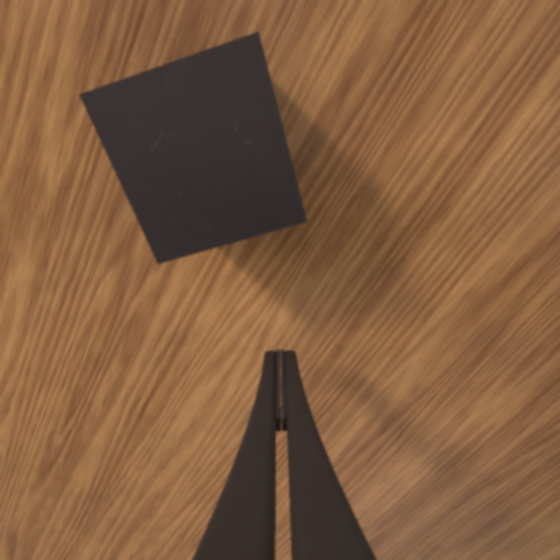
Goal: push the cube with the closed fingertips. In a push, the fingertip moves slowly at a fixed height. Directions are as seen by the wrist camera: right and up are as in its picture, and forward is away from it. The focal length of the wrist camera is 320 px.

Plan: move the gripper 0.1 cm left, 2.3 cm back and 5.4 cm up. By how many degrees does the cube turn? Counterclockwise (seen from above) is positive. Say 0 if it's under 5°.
24

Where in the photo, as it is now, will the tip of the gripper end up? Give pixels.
(276, 171)

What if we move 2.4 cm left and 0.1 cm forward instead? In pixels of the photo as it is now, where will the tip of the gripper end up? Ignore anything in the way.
(209, 355)

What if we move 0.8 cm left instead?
(256, 355)

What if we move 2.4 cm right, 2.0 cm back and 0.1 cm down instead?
(368, 378)
